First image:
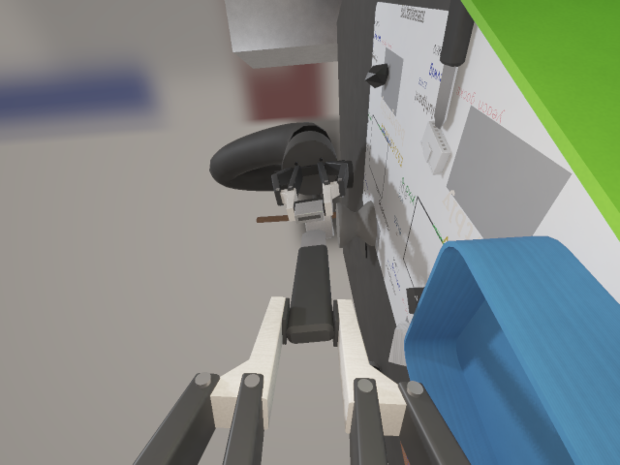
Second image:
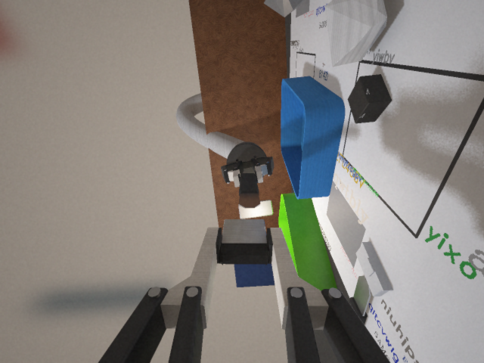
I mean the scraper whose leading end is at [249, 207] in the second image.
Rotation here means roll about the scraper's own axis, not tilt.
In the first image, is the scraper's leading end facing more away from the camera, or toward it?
Away
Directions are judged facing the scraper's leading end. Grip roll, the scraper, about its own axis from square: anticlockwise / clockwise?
Clockwise
